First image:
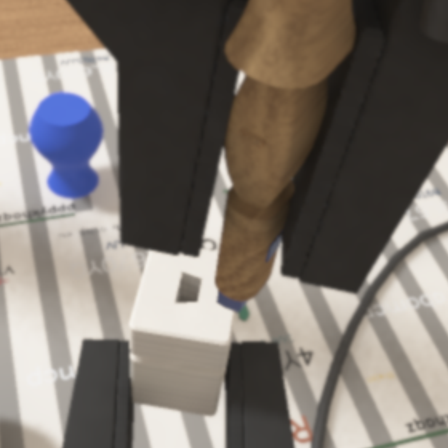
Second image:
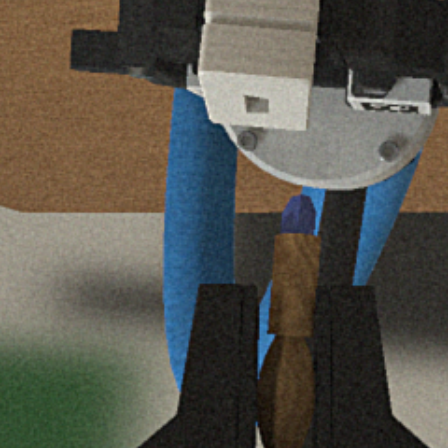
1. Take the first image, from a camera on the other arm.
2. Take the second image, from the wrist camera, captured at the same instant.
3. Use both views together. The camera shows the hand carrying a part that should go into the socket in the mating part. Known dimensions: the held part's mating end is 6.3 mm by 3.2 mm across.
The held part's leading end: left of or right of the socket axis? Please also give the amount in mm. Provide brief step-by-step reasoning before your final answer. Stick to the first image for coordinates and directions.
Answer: Tip at (237, 302), socket at (189, 288)
Gap along the axis ≈ 10.3 mm
Pushed straight in, it lands at (228, 346)
Its miss has a component of 47.4 px right
Scale that way ≈ 6.65 px/mm
Offset = 47.4 / 6.65 = 7.1 mm
Answer: 7.1 mm right
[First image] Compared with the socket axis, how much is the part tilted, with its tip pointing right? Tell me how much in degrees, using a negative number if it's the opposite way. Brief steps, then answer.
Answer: Tip at (237, 302)
30 mm back along its center line: (274, 127)
If it were straight, that would be at (275, 109)
The difference has a component of 0.1 px left
At about 10.59 px/mm, that's 0.1 / 10.59 = 0.0 mm
Its back end leans asin(0.0 / 30) = 0° that way
Answer: 0
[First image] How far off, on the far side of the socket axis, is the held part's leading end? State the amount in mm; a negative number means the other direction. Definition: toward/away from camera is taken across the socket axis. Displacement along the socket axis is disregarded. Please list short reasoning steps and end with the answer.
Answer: The first image: tip at (237, 302), socket at (189, 288)
The second image: tip at (301, 196), socket at (257, 104)
Let g be the gap along the axis, d the offset away from the first image's camera, and s the offset to the right in the first image
s ≈ 7.1 mm
In the first image it looks -1.2 mm out along the axis: 0.64 g + 0.77 d - 0.04 s = -1.2
In the second image it looks 13.0 mm out along the axis: 0.93 g - 0.37 d - 0.04 s = 13.0
Solving: g = 10.4 mm, d = -9.8 mm
Answer: -9.8
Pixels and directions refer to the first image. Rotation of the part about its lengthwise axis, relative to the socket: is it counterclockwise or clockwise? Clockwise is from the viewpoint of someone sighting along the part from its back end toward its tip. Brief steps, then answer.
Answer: Across its tip, its midline runs from (231, 299) to (243, 306)
Matched to the socket, that would run from (230, 301) to (244, 303)
So it's rolled about 25° clockwise
Answer: clockwise
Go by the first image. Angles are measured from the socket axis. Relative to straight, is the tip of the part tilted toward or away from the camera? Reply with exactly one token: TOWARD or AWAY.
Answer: AWAY
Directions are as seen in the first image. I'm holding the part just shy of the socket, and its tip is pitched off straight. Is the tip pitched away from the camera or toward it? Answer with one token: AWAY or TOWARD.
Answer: AWAY
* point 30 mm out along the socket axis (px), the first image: (205, 127)
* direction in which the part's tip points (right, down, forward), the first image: [-0.05, 0.55, 0.84]
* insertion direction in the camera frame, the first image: [-0.07, 0.62, 0.78]
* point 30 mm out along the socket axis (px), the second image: (236, 313)
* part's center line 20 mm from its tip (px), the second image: (290, 327)
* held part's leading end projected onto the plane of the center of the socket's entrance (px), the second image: (306, 132)
